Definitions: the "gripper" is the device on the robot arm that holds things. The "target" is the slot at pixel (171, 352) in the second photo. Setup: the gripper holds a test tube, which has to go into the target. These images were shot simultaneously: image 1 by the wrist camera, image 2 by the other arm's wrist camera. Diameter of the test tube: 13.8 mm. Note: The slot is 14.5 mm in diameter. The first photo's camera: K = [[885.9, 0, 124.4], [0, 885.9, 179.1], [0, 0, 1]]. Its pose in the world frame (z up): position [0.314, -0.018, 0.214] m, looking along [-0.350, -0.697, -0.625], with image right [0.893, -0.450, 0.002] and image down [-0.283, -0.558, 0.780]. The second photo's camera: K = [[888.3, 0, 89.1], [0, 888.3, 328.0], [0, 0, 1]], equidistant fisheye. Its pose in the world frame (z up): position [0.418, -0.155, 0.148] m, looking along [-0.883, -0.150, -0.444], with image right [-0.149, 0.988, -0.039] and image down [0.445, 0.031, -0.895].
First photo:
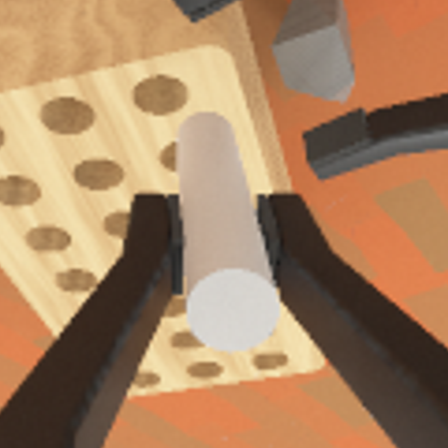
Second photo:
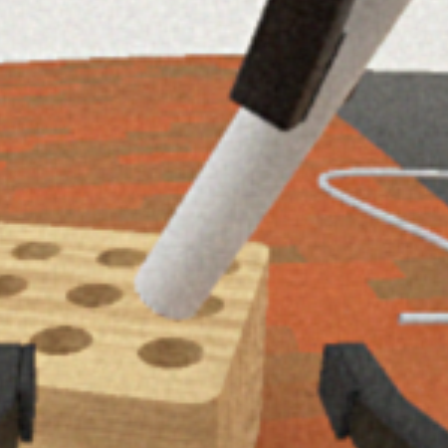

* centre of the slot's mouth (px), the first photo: x=160, y=95
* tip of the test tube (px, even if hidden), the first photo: x=205, y=138
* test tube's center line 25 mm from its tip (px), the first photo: x=211, y=174
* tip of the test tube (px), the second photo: x=164, y=296
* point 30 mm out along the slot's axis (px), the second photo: x=171, y=220
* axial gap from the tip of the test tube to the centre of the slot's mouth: 18.0 mm
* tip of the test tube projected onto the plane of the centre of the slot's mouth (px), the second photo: x=164, y=377
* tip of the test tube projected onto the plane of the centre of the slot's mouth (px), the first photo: x=201, y=83
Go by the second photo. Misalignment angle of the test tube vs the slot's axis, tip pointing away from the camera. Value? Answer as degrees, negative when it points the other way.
15.0
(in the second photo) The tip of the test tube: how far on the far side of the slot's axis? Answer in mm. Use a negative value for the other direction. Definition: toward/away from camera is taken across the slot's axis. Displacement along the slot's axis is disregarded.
-10.7
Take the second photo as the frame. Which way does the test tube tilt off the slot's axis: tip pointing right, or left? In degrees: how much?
27.5° left
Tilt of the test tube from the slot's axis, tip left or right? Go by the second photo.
left
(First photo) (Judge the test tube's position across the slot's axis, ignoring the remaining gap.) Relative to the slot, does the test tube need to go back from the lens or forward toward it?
Back from the lens, 3.3 mm.
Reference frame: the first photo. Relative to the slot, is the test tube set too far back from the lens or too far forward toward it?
Too far forward toward the lens, 3.3 mm.
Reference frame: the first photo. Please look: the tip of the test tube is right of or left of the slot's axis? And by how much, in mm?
10.3 mm right
